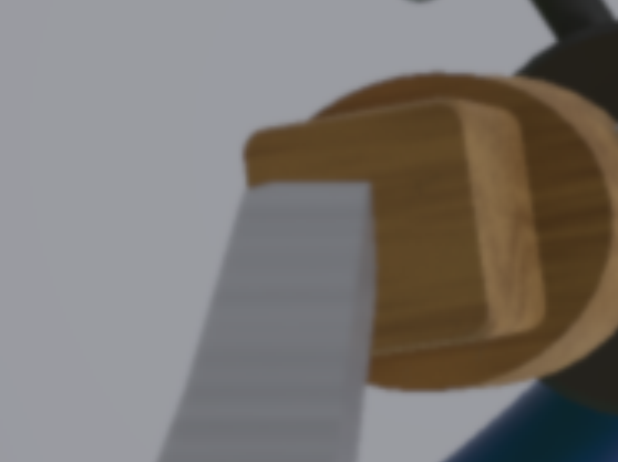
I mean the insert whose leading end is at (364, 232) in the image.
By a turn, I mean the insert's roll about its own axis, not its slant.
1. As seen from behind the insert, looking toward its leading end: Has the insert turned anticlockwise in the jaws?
yes
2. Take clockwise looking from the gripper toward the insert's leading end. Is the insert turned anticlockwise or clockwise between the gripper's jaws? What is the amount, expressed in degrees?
17 deg anticlockwise
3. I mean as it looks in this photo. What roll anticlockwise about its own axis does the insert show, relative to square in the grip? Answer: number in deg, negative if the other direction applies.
-17
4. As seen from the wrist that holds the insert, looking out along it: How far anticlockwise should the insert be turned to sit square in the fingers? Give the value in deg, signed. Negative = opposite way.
-17
